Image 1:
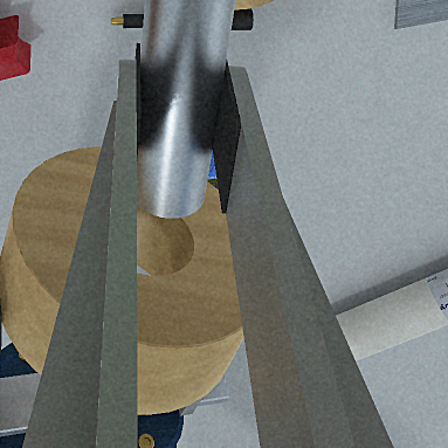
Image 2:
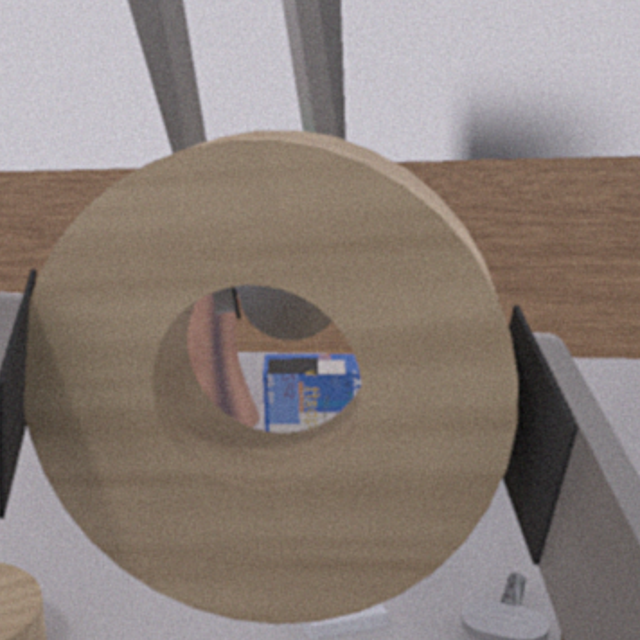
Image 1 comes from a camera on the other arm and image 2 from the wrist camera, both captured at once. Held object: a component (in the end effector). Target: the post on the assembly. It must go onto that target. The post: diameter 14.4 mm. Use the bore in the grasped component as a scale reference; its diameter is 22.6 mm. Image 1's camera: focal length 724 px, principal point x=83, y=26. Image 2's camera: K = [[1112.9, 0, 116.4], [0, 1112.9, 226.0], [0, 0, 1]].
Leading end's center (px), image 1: x=141, y=231
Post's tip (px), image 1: x=166, y=190
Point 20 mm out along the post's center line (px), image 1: x=157, y=264
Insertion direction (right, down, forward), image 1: [0.03, -0.86, -0.50]
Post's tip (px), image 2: x=290, y=289
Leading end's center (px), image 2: x=276, y=344
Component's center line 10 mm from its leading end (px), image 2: x=266, y=365
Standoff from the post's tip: 14.7 mm
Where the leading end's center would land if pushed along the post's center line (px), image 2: x=267, y=319
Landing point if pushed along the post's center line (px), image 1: x=146, y=176
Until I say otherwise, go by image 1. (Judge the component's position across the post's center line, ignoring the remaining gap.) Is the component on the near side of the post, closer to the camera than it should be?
No
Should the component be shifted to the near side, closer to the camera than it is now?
Yes
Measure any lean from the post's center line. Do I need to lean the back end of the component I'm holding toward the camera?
No.
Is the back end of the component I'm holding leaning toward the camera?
Yes.
